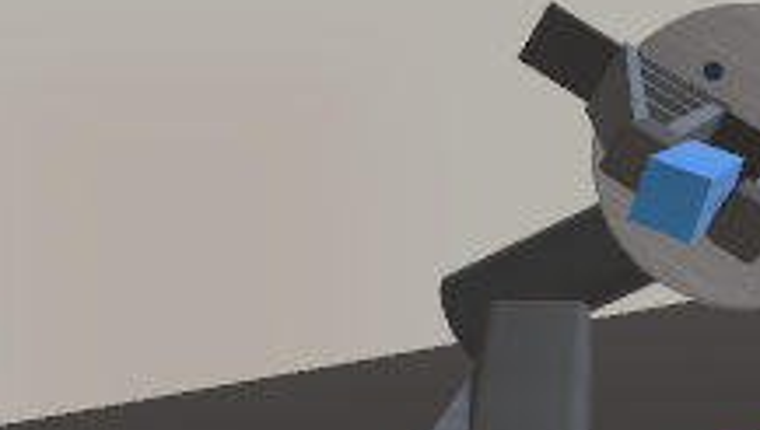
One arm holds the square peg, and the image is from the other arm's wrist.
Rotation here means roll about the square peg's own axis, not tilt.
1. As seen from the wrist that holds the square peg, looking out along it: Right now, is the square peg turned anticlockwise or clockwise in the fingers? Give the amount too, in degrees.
clockwise, 12.1°
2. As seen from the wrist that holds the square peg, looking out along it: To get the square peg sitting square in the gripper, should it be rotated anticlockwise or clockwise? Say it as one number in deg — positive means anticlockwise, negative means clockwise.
12.1
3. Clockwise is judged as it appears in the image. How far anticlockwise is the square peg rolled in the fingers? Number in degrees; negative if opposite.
12.1
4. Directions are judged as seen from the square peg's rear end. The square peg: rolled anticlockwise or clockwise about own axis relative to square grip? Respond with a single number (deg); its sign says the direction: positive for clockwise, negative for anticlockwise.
12.1
